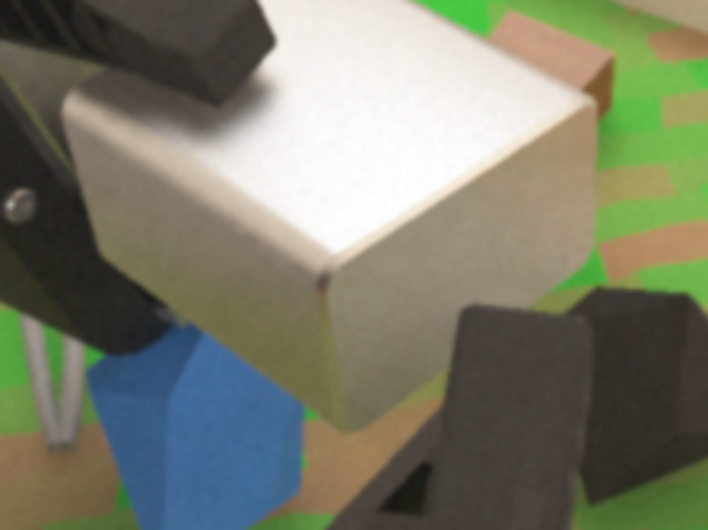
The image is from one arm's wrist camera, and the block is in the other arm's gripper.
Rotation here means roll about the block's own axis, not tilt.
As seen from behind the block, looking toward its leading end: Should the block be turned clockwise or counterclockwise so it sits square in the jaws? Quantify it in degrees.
clockwise, 15°
